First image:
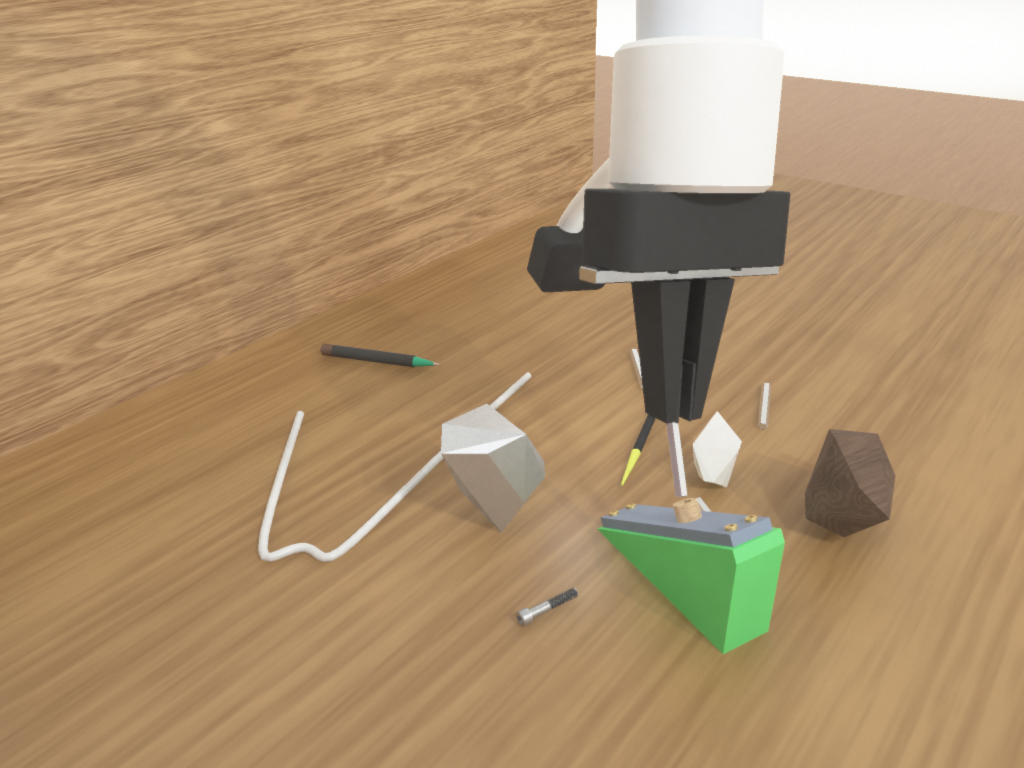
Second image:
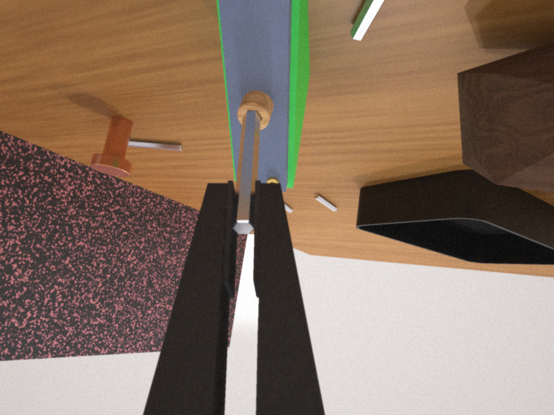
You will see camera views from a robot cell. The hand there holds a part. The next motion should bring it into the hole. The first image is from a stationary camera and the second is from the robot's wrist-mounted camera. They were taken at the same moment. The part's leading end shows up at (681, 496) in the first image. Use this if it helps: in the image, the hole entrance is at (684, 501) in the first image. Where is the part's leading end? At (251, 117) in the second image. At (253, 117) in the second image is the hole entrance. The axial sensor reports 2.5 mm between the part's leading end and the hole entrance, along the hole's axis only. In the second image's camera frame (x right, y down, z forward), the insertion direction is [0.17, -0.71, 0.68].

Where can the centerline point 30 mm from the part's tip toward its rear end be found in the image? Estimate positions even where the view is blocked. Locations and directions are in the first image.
(673, 433)
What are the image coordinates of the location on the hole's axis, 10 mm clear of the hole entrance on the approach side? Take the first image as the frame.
(679, 481)
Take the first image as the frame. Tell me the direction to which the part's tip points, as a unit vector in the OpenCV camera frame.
[0.12, 0.99, -0.04]
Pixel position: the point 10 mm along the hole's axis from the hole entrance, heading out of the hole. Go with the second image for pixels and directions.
(246, 134)
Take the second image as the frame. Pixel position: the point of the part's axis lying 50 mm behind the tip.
(243, 222)
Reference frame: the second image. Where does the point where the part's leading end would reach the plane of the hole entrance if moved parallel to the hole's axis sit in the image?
(253, 113)
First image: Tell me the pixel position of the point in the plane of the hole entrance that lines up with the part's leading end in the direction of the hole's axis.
(682, 501)
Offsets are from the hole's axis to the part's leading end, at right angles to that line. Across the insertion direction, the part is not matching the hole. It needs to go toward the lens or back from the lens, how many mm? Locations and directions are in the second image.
Back from the lens, 1.8 mm.
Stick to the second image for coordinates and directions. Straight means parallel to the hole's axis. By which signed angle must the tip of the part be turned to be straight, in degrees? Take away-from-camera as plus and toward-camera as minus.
-4°
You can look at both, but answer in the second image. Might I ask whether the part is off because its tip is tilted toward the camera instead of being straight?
No
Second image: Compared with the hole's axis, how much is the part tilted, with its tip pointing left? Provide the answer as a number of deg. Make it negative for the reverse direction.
+9
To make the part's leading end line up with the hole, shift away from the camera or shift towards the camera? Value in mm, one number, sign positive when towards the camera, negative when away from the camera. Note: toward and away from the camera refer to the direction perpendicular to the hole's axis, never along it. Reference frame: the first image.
+1.7
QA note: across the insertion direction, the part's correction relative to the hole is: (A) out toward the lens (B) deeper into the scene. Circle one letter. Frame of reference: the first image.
A
